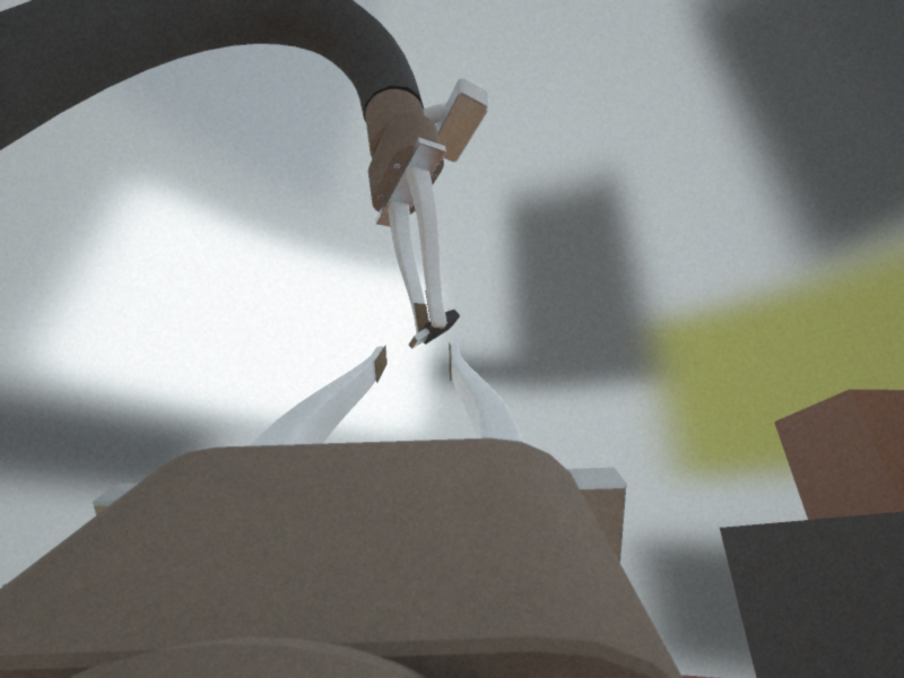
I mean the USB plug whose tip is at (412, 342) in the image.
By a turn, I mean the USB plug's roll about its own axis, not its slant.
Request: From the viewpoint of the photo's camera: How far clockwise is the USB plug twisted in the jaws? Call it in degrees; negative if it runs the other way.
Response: -8

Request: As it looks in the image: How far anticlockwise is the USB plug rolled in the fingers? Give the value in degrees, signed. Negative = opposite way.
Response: 8

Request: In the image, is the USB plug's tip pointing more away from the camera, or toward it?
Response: Toward
